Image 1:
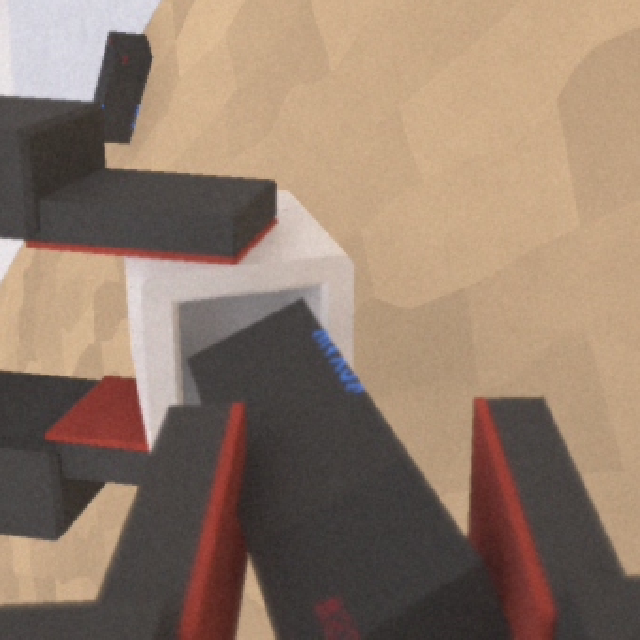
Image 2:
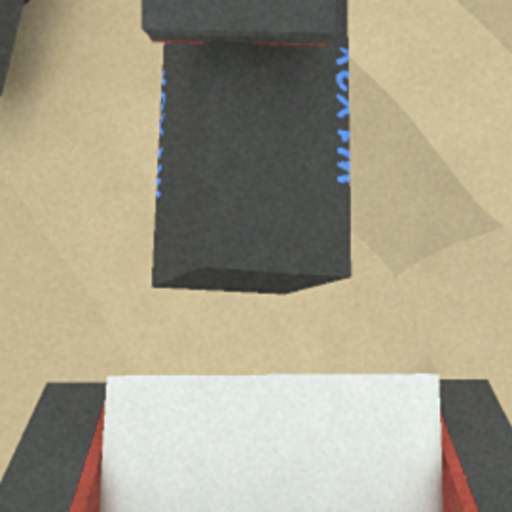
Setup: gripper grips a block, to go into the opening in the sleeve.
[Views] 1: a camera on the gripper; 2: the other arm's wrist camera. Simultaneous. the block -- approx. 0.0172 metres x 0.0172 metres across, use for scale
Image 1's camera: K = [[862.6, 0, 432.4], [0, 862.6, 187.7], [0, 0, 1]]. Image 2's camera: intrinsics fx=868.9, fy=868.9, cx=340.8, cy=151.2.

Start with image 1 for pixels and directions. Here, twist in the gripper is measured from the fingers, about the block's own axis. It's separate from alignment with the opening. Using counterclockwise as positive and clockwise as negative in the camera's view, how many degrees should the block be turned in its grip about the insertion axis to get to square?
-23°

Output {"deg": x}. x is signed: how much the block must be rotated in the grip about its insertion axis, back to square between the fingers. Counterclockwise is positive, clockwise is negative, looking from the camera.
{"deg": -23}

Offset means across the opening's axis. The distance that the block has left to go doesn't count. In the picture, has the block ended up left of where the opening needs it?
No

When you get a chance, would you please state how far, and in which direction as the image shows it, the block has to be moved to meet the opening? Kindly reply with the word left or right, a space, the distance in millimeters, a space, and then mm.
left 1.2 mm

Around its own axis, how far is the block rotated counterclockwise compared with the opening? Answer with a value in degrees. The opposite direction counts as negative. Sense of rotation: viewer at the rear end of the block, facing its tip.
+23

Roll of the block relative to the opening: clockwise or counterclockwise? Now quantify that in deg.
counterclockwise, 23 degrees

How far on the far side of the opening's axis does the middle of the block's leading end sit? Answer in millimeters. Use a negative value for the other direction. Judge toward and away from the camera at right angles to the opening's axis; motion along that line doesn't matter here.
-2.6

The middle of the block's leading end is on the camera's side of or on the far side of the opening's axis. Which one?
camera's side
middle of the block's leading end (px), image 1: (270, 375)
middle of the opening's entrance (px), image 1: (254, 361)
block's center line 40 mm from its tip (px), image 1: (360, 558)
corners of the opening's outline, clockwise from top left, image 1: (178, 305), (322, 287), (322, 411), (184, 435)
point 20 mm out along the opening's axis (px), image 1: (285, 427)
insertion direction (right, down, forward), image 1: [-0.39, -0.26, 0.88]
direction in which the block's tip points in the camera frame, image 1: [-0.39, -0.26, 0.88]
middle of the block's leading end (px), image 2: (248, 282)
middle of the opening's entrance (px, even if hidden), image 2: (272, 379)
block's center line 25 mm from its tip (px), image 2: (252, 76)
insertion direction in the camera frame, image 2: [0.01, 0.96, -0.28]
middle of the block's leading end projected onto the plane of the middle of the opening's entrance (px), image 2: (246, 379)
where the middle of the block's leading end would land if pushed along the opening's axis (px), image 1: (255, 343)
